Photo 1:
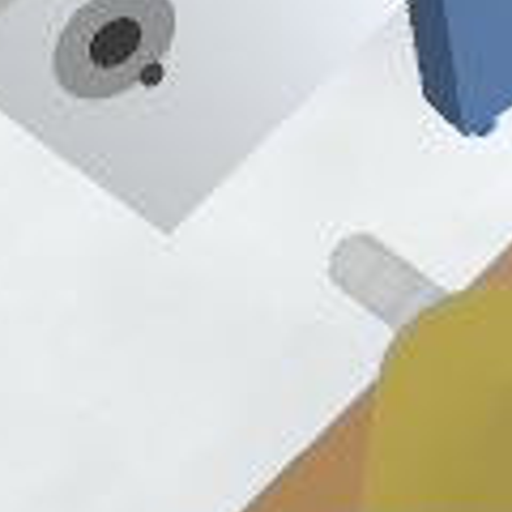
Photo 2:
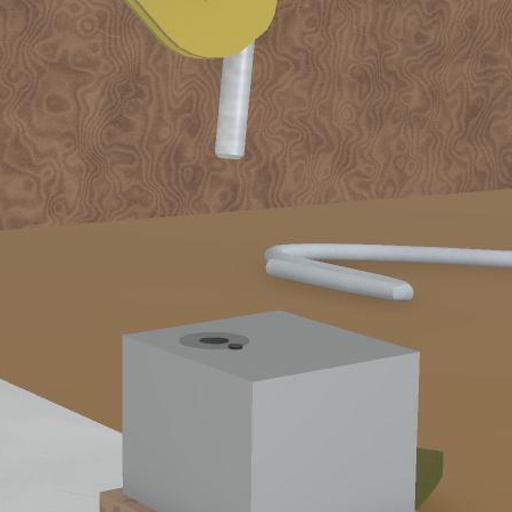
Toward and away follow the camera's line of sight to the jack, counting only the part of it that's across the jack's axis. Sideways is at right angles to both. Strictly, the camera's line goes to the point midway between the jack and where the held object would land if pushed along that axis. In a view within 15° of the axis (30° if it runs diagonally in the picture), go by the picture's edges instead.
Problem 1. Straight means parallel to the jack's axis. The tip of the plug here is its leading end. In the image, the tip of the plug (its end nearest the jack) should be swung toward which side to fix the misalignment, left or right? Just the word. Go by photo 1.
right
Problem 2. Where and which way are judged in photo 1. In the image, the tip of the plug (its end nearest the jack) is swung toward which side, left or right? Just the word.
left
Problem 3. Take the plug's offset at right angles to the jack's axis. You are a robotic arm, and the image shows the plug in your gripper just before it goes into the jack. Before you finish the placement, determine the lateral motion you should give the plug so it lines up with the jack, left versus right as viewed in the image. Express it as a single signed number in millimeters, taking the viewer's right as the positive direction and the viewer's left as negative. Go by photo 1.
-2 mm
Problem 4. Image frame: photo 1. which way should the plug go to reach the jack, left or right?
left
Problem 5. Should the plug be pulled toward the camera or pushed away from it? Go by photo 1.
pulled
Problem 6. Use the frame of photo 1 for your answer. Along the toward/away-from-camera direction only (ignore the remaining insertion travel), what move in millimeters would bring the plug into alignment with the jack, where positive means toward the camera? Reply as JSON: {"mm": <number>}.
{"mm": 1}
